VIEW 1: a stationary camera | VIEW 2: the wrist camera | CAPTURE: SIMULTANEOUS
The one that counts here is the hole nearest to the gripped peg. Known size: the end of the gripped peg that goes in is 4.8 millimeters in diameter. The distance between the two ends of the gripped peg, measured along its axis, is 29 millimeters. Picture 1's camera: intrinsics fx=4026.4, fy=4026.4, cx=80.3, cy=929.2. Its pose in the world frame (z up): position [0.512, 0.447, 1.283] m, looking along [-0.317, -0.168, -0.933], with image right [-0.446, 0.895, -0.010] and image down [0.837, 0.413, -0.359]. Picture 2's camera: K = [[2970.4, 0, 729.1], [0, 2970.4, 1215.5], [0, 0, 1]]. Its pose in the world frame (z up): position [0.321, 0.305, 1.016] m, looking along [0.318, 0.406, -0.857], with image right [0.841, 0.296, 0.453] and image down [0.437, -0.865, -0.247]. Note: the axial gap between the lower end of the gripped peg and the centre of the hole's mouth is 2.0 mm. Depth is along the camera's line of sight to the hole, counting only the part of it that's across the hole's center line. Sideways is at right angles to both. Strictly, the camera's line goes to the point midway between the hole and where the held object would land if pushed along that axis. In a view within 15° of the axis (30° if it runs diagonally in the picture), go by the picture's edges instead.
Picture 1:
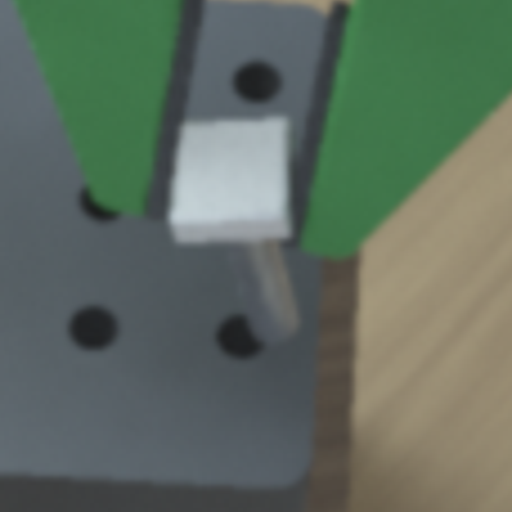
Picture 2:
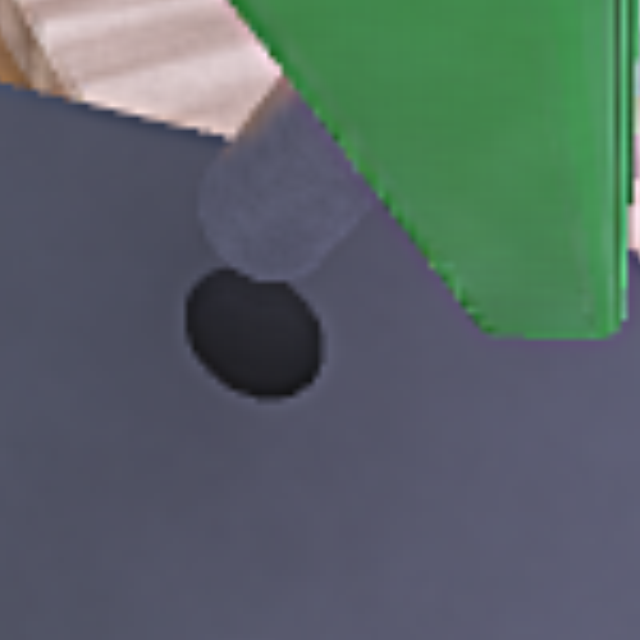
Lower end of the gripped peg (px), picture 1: (274, 324)
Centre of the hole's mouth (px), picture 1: (241, 336)
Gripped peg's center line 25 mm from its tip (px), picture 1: (236, 191)
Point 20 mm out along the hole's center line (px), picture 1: (247, 232)
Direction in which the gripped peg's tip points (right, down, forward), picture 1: [0.19, 0.37, 0.91]
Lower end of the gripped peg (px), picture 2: (262, 218)
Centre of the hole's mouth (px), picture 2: (255, 332)
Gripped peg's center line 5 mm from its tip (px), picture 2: (308, 163)
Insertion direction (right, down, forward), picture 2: [-0.45, 0.25, 0.86]
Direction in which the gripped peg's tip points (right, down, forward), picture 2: [-0.45, 0.07, 0.89]
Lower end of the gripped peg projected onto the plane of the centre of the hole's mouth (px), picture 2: (243, 249)
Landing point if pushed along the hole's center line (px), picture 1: (274, 334)
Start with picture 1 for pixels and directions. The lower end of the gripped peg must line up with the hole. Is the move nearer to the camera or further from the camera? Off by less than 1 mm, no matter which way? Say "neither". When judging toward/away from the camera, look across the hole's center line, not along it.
neither
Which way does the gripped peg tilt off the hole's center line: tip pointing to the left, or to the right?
Right
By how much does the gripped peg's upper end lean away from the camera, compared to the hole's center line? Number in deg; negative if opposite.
0
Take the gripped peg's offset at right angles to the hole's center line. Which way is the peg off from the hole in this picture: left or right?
right
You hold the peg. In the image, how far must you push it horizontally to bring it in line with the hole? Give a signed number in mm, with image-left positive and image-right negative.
+3.2 mm
